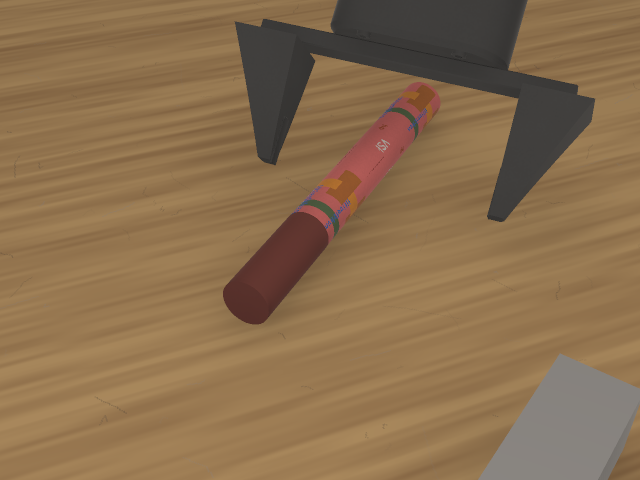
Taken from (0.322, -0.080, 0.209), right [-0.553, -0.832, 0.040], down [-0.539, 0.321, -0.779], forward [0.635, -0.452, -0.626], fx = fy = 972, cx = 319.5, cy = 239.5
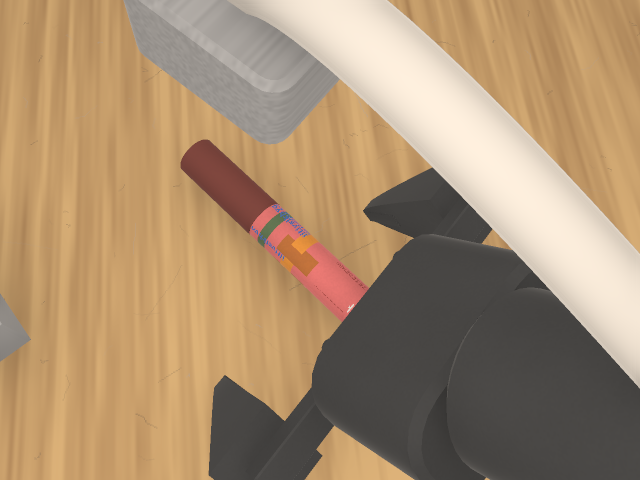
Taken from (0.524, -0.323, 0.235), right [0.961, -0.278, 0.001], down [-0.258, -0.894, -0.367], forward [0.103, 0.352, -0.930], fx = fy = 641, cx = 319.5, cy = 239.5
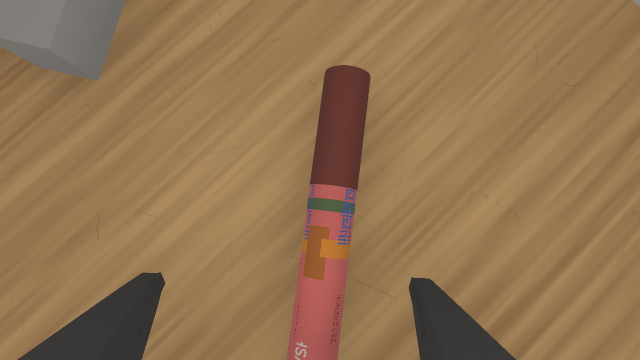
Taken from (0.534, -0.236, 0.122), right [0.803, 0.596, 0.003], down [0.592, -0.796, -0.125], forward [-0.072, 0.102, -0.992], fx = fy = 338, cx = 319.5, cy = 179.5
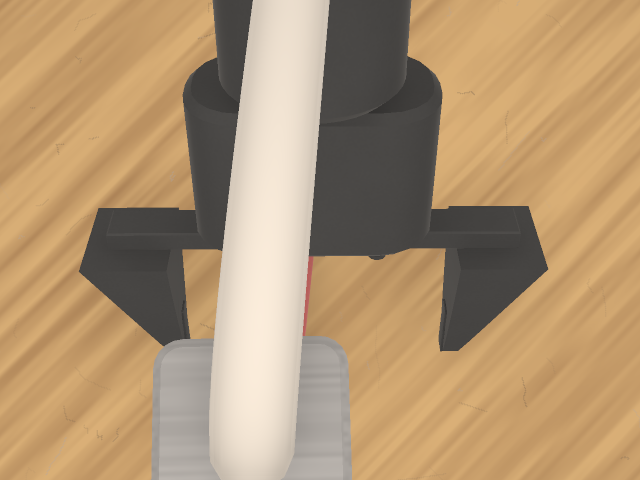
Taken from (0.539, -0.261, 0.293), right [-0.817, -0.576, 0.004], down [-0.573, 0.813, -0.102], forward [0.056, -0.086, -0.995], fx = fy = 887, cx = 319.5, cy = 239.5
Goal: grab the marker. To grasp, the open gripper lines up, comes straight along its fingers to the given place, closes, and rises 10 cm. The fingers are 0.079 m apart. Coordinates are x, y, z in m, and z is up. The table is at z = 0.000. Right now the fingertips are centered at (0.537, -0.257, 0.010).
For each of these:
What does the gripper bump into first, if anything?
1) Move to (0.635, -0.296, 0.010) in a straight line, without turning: The marker
